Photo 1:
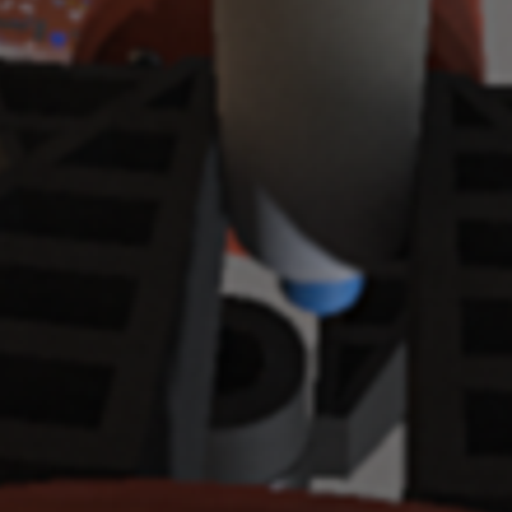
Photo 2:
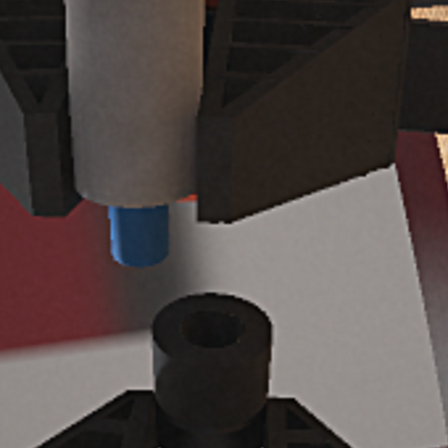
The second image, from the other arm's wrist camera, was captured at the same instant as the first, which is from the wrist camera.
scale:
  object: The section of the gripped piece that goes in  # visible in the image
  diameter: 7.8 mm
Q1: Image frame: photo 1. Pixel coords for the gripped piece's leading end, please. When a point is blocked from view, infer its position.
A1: (318, 282)
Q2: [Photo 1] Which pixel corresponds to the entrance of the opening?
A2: (222, 359)
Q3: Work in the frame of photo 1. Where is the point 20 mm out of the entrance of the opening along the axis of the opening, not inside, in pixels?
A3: (209, 229)
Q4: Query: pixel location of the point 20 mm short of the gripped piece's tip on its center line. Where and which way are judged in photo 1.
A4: (319, 138)
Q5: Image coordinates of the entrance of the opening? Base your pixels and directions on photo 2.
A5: (212, 328)
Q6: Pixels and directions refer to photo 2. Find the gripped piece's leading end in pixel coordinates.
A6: (141, 253)
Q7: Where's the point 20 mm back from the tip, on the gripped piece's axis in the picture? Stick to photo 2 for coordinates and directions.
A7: (136, 110)
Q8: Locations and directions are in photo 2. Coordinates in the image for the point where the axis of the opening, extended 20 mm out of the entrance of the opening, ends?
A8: (214, 205)
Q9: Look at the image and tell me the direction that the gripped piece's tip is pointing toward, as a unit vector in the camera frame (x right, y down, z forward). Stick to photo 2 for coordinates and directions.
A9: [-0.04, 0.86, 0.50]
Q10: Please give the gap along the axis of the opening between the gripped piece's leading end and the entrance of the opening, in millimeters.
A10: 12.6
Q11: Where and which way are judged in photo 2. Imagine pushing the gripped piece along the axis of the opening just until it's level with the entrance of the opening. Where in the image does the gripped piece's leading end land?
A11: (144, 327)
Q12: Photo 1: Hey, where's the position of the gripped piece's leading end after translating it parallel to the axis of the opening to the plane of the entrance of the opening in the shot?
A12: (319, 360)
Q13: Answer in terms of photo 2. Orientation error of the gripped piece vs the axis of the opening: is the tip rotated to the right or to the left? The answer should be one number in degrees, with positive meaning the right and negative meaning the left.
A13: 0
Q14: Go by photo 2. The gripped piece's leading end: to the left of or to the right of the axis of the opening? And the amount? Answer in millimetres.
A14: 9.8 mm left
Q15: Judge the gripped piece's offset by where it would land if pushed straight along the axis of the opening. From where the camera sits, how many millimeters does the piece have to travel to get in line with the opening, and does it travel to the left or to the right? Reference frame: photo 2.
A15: 9.8 mm, to the right
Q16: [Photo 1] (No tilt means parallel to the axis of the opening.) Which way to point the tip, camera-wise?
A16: Toward the camera.
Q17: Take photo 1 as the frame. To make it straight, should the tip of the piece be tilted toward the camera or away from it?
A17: The tip should be tilted 3° toward the camera.
